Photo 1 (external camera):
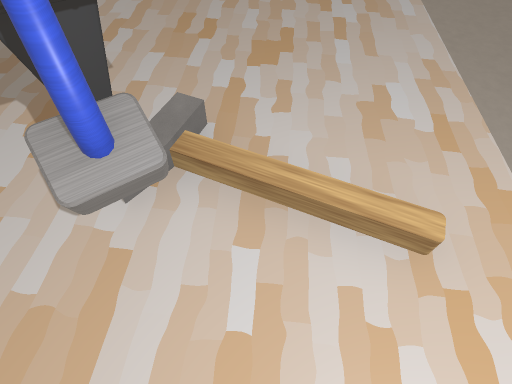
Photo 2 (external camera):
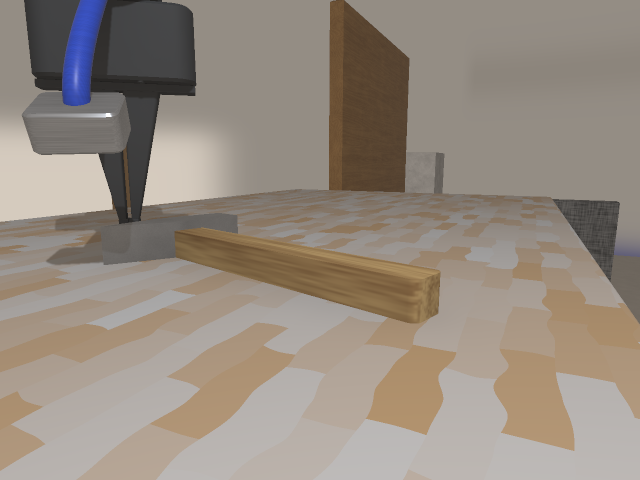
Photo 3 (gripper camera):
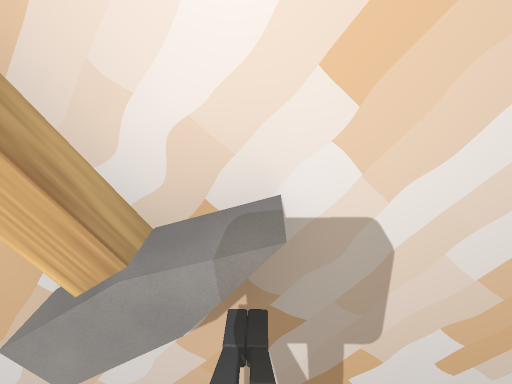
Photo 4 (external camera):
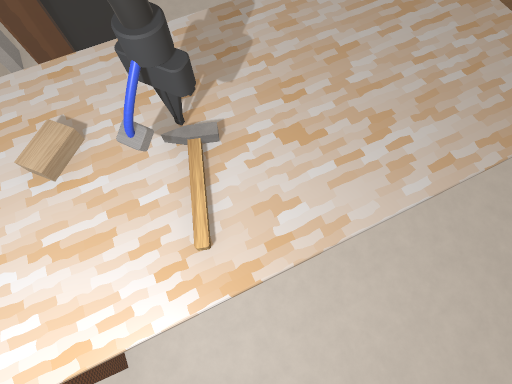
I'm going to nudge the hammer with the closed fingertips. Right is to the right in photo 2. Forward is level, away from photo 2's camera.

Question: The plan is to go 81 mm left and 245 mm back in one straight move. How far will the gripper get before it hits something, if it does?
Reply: All the way
